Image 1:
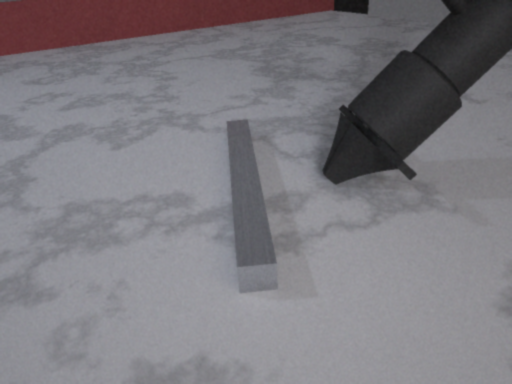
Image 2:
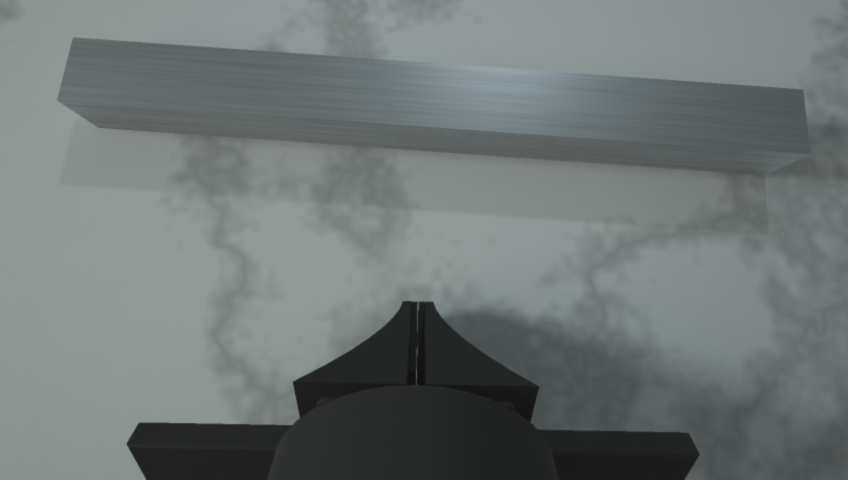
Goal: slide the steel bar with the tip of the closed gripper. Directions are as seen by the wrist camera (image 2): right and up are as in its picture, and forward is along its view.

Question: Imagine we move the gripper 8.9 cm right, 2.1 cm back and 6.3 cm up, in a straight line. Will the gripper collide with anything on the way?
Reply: No

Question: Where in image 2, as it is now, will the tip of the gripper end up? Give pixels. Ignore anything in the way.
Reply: [757, 86]
